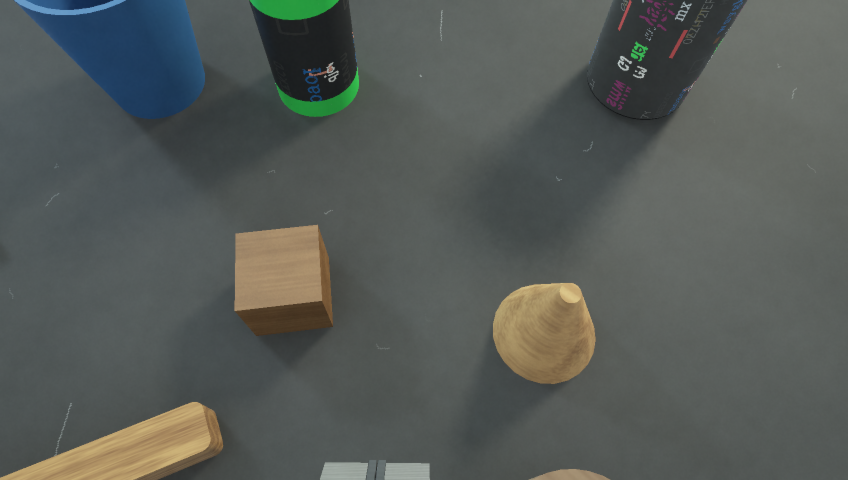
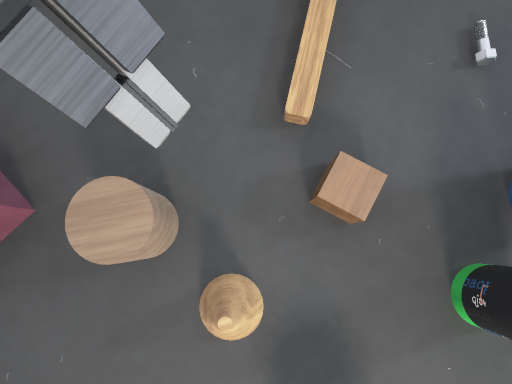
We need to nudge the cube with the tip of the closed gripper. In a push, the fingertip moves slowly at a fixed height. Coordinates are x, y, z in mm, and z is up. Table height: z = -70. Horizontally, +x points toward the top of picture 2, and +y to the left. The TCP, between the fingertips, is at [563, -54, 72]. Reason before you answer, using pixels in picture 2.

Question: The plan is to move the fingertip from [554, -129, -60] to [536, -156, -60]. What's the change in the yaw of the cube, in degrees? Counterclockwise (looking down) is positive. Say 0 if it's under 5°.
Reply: Center of mass: [345, 189]
Path: [293, 186] to [325, 206]
Looking along the push, its line passes 20 mm right of the center of mass.
Pushing on the right turns it counterclockwise.
Answer: 17
